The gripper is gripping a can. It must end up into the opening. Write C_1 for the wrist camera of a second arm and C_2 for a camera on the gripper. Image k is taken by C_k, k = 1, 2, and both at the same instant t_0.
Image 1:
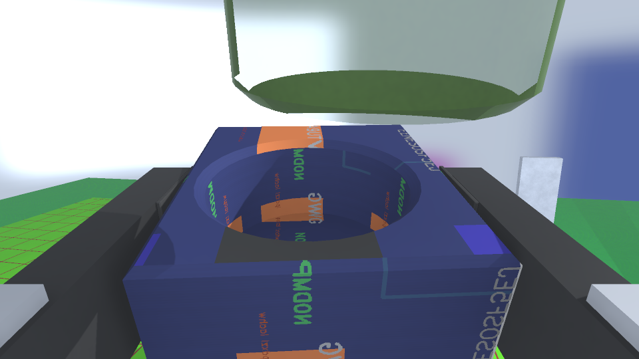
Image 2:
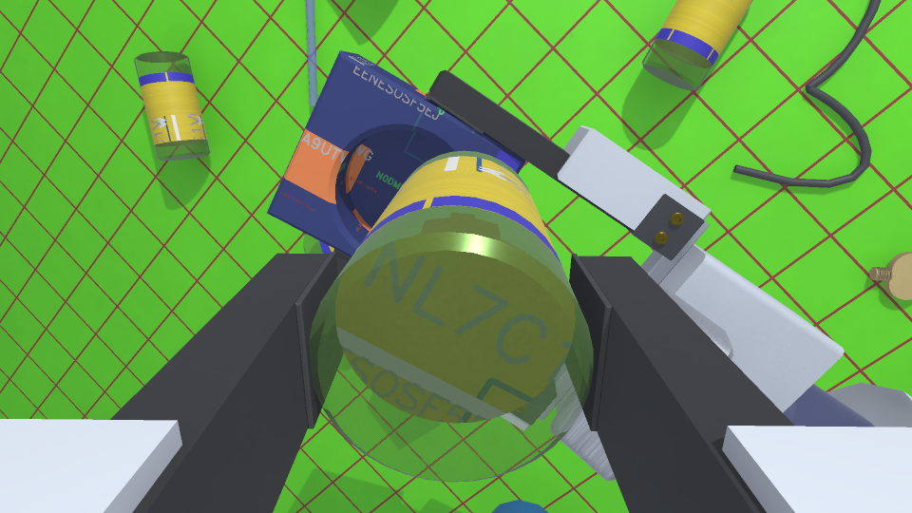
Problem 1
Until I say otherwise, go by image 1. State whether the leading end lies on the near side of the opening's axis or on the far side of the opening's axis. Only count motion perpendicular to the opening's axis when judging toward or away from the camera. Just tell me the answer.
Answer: near side
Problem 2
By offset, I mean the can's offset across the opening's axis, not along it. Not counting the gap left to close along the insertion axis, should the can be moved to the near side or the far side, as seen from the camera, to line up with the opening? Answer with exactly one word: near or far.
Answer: far
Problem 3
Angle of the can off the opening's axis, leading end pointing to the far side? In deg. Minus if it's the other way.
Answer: -1
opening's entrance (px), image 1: (308, 176)
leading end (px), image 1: (377, 88)
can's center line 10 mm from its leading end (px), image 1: (382, 16)
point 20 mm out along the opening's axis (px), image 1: (307, 89)
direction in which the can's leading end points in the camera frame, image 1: [0.01, 0.90, 0.43]
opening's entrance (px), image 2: (400, 198)
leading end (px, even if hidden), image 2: (464, 220)
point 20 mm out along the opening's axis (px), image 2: (392, 212)
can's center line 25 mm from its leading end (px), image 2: (461, 245)
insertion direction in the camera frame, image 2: [0.02, -0.33, 0.94]
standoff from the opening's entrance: 24.5 mm
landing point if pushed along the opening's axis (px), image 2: (464, 202)
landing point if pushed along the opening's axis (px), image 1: (366, 223)
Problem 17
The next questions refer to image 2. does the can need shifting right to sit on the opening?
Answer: no
